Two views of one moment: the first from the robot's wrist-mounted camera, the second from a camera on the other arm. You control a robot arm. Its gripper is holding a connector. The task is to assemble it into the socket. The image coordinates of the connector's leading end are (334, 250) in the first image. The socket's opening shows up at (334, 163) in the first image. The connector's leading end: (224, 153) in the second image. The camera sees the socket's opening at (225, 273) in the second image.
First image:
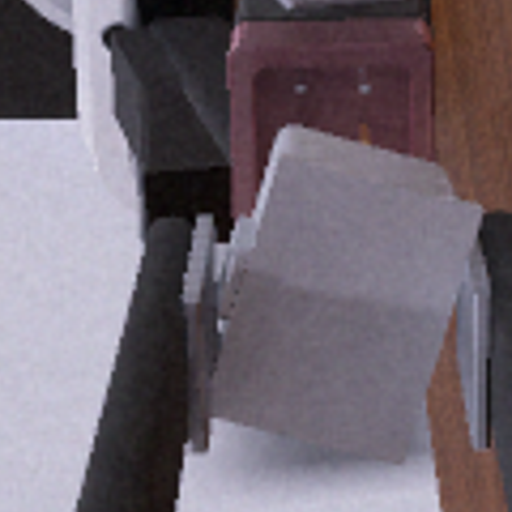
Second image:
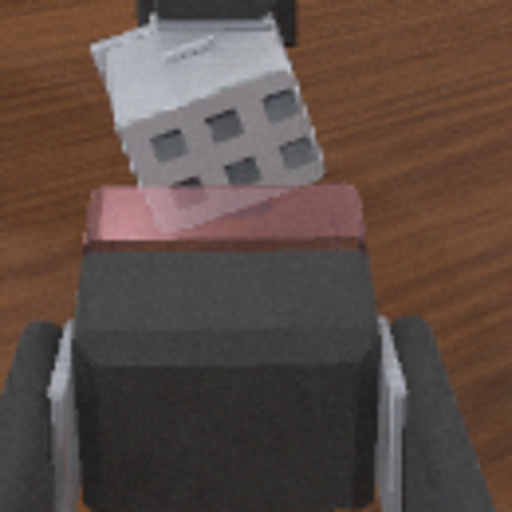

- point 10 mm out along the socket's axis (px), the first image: (334, 200)
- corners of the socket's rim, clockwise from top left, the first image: (250, 67), (413, 63), (415, 255), (256, 258)
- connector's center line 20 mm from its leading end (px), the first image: (341, 314)
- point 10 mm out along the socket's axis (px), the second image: (224, 215)
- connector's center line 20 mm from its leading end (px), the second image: (197, 71)
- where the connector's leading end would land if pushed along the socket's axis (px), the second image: (225, 272)
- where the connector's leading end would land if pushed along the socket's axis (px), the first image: (332, 164)
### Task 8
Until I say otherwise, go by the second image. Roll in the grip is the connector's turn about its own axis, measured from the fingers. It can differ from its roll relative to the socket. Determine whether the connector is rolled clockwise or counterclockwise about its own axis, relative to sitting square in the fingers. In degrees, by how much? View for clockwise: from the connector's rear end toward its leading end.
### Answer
clockwise, 17 degrees
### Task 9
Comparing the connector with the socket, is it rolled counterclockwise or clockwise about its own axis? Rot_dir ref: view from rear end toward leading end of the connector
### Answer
clockwise
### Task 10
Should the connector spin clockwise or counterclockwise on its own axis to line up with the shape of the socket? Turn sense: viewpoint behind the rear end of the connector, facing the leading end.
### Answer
counterclockwise
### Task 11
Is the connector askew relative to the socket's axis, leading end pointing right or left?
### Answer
right
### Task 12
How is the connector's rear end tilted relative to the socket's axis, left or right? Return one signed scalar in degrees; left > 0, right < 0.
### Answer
8
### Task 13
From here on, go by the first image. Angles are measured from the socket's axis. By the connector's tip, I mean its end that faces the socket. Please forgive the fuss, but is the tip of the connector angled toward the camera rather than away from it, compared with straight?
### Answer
No
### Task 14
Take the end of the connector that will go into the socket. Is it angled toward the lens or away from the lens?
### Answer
Away from the lens
